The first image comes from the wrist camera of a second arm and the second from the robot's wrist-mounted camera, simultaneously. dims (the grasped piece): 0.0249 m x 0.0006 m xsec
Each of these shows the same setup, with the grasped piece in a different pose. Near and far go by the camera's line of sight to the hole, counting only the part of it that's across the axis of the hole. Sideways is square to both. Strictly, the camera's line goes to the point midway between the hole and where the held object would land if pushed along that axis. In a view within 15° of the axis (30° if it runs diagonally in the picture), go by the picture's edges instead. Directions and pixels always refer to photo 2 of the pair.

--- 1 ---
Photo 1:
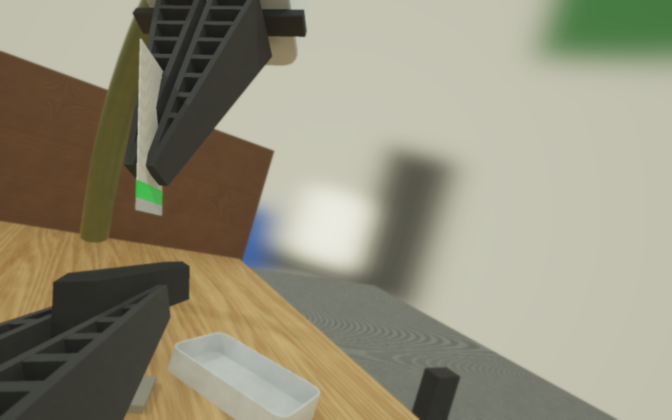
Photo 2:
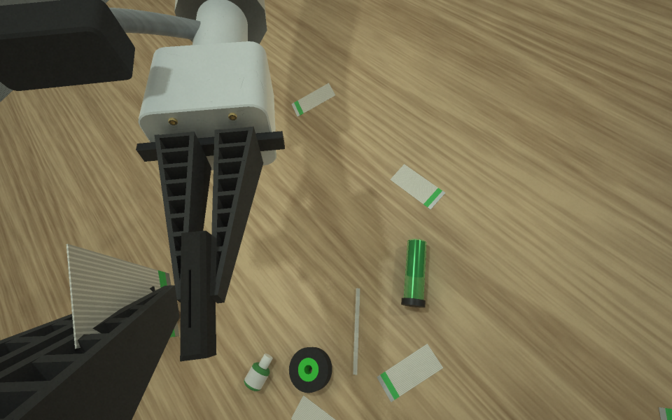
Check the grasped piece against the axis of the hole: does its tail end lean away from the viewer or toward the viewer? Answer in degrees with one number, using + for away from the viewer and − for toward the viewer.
0

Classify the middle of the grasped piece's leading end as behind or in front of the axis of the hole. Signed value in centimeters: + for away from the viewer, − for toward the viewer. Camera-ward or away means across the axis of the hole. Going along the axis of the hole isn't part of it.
-0.11

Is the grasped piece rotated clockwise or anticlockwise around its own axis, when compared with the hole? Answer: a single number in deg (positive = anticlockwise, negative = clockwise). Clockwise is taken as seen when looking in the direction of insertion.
+10

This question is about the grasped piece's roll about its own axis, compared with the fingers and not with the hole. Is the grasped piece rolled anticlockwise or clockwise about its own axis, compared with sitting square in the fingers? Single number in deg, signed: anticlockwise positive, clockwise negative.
+14

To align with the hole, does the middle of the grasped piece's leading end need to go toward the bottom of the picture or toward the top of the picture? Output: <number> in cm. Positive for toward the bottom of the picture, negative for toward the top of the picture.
-0.32

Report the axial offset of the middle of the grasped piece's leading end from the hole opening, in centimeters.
1.86 cm

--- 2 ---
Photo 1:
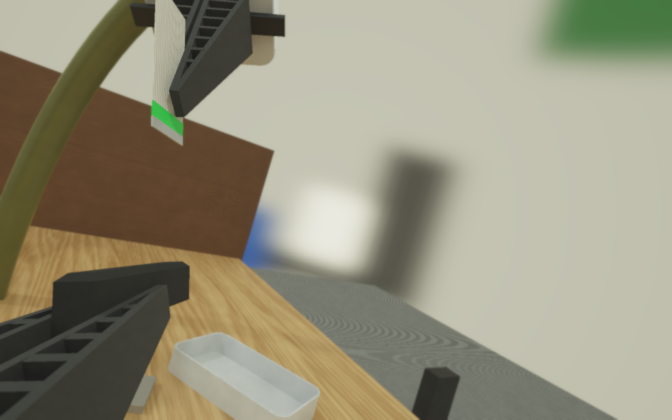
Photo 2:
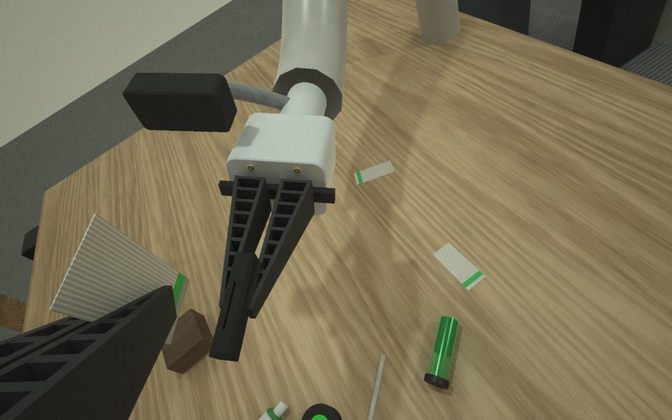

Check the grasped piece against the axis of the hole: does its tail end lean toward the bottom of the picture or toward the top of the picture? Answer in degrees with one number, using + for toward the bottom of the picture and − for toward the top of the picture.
+1

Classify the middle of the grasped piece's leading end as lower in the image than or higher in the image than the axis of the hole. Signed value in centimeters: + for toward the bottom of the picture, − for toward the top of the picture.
+1.48

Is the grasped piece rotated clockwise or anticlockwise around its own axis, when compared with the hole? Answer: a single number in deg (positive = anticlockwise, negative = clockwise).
0

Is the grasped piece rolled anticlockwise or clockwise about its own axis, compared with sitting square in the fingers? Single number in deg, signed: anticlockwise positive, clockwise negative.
-8

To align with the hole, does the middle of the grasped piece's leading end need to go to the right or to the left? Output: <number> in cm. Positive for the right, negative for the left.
+0.18

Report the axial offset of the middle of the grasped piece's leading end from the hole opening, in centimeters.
5.07 cm

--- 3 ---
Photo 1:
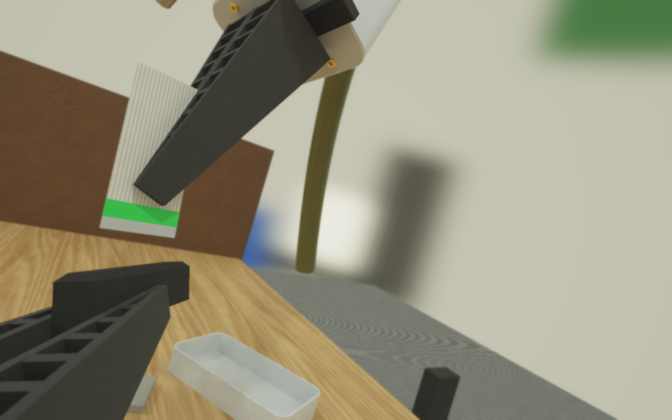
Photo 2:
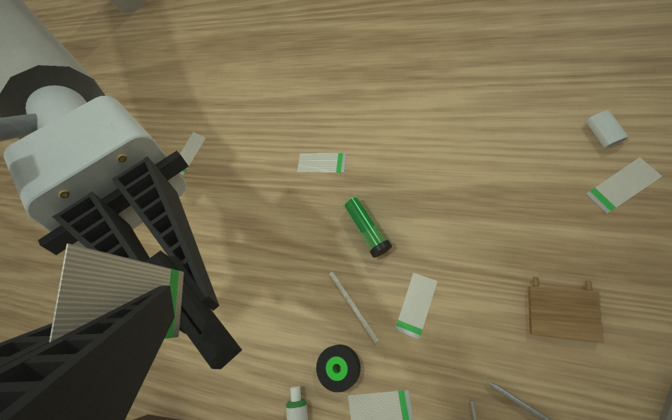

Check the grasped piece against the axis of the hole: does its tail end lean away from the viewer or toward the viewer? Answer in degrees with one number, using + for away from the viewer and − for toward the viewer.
+1

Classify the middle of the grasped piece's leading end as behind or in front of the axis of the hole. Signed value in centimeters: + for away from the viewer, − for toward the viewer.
-0.21

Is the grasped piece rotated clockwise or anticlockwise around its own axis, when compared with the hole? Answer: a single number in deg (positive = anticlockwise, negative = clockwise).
-41

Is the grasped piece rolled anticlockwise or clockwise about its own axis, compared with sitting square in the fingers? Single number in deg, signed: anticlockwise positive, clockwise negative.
0

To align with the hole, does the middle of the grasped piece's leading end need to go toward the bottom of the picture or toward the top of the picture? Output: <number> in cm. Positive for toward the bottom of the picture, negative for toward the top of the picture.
+0.19

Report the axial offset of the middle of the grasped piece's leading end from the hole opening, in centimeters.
1.13 cm
